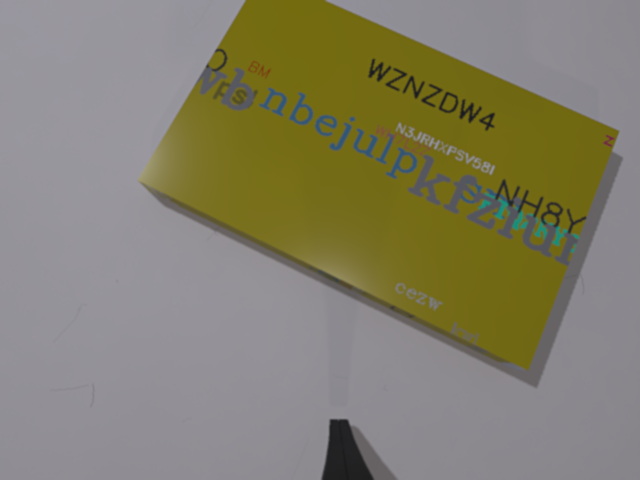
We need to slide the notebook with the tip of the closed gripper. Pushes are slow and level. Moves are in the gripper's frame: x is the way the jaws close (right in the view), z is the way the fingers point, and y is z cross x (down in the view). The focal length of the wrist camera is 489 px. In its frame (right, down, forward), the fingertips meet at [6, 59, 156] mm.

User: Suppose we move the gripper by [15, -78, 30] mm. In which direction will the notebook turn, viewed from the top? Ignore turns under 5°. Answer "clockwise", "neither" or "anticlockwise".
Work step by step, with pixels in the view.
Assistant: The push goes from [338, 424] to [380, 176].
In the view, it goes mostly up.
The center of mass is at [381, 161].
The push's line passes through the center of mass.
Pushing up, through the center of mass, slides it with almost no turn.
Answer: neither
